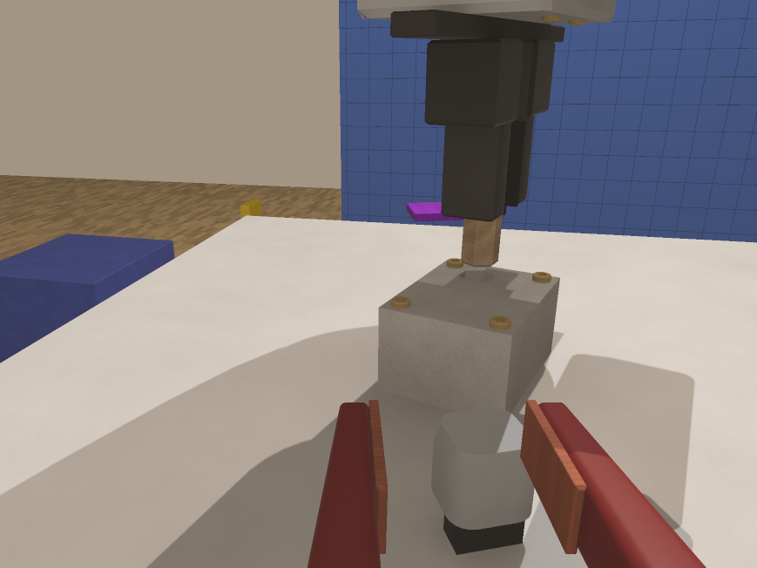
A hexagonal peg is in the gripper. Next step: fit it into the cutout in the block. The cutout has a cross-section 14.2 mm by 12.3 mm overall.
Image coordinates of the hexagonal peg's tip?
(479, 263)
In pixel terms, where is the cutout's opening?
(477, 275)
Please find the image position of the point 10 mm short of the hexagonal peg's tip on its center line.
(481, 236)
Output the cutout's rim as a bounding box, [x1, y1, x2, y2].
[459, 270, 495, 281]
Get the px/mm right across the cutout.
2.7
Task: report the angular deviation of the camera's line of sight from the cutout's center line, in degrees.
71°
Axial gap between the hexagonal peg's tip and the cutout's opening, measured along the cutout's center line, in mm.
5.8 mm
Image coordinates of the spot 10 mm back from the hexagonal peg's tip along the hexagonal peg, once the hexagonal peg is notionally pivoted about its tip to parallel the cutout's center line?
(481, 237)
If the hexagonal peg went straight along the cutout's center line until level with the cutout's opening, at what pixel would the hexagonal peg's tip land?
(478, 277)
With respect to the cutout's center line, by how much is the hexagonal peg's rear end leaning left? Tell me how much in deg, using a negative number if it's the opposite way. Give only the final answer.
-1
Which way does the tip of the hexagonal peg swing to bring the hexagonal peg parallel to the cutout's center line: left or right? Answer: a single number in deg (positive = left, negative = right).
-1
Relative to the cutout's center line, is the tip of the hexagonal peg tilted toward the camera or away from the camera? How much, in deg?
Toward, 2°
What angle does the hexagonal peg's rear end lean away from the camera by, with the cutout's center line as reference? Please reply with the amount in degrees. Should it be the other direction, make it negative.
2
